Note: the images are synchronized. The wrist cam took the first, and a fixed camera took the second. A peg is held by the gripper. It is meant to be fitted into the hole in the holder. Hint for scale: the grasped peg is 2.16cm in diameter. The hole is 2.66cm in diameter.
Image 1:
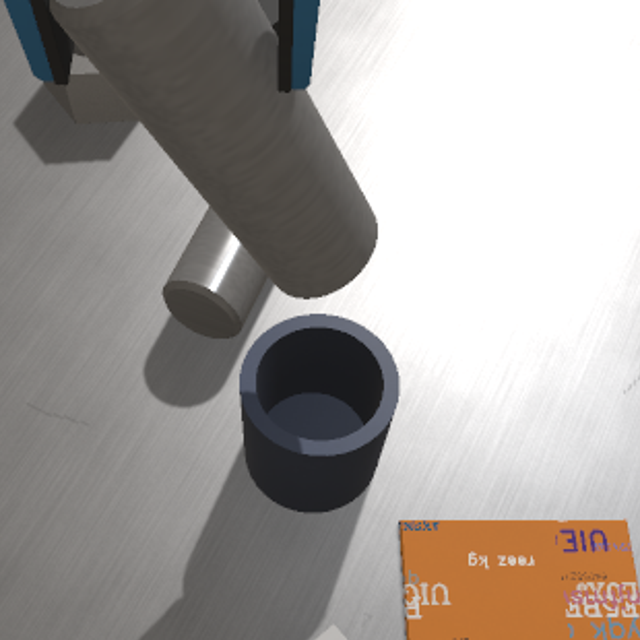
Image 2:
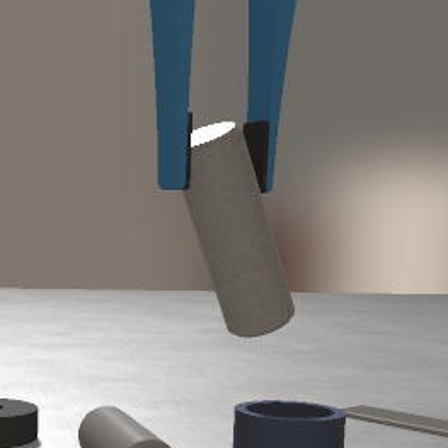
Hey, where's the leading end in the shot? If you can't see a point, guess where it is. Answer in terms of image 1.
[324, 250]
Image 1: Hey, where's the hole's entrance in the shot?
[319, 382]
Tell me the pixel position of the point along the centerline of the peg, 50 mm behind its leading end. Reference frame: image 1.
[170, 23]
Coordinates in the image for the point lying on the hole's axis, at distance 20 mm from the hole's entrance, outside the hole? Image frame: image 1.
[326, 328]
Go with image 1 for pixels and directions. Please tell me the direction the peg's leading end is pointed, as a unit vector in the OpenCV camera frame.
[0.43, 0.31, 0.85]
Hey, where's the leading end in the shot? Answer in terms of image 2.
[262, 322]
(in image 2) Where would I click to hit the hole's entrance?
[289, 409]
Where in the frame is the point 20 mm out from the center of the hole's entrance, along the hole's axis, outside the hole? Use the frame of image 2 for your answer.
[293, 344]
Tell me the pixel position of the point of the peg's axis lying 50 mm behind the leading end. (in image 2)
[215, 172]
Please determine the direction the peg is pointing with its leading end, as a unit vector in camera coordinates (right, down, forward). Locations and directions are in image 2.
[0.35, 0.86, 0.38]
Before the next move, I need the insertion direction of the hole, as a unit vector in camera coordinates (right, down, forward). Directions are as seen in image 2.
[-0.02, 0.99, 0.14]
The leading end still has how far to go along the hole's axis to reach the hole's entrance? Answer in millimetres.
25 mm
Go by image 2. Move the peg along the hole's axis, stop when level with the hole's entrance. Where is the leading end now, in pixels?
[258, 403]
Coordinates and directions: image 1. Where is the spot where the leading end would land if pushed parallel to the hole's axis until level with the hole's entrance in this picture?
[316, 328]
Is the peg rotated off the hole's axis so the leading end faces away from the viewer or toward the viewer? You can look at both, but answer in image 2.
away
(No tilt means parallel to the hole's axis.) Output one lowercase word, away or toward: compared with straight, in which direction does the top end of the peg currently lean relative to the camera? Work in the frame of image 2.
toward
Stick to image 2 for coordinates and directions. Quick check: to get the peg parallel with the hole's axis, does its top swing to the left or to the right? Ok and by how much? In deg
right, 18°
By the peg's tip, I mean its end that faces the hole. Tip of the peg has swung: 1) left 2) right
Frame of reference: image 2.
2
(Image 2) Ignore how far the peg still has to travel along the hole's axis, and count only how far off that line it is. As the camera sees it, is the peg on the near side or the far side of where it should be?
the far side
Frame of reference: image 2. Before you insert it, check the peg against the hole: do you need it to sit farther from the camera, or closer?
Closer
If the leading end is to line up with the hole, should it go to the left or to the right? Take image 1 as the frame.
right
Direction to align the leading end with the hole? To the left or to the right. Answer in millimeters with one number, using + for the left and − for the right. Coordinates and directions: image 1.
-2
